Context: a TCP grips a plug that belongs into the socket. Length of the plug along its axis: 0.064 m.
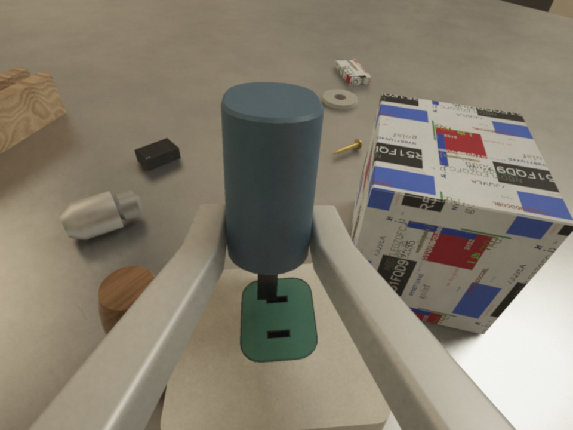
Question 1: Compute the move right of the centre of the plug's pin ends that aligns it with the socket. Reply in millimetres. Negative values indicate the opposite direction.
2.5
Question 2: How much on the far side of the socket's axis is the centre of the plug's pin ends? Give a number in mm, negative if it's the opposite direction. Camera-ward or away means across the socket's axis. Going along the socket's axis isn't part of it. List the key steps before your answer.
Tip at [266, 285], socket at [277, 316]
Gap along the axis ≈ 3.5 mm
Pushed straight in, it lands at [267, 291]
Its miss has a component of 26.0 px away from the camera
Scale that way ≈ 2.55 px/mm
Offset = 26.0 / 2.55 = 10.2 mm
Answer: 10.2
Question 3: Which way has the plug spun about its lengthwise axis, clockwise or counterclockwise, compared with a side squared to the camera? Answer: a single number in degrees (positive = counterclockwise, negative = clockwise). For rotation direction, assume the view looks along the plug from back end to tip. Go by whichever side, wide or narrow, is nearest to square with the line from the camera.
2
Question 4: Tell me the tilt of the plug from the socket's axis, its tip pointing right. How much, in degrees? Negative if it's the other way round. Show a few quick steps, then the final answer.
Tip at [266, 285]
50 mm back along its center line: [270, 149]
If it were straight, that would be at [251, 166]
The difference has a component of 22.2 px right
At about 3.9 px/mm, that's 22.2 / 3.9 = 5.7 mm
Its back end leans asin(5.7 / 50) = 7° that way, so its tip points left
Answer: -7
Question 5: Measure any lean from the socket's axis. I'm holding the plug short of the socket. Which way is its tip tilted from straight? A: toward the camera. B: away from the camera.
A
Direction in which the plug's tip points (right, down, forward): [-0.05, 0.83, 0.55]
